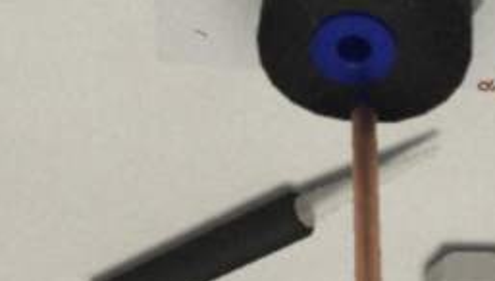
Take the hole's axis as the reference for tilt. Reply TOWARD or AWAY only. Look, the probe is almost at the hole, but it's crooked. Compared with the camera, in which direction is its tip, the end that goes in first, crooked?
TOWARD
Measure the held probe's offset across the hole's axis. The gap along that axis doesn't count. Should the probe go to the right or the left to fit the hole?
It should go to the left.
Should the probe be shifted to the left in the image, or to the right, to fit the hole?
It should be shifted to the left.
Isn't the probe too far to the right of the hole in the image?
Yes
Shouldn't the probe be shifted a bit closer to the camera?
Yes
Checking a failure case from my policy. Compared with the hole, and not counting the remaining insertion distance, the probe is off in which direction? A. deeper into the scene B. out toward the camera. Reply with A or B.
A
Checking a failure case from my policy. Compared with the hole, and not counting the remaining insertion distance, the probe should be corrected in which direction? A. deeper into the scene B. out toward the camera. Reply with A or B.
B
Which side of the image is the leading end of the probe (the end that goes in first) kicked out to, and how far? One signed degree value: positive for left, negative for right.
4°
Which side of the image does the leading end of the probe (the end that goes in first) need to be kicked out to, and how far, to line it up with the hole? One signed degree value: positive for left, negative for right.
-4°
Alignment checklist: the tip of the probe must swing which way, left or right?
right
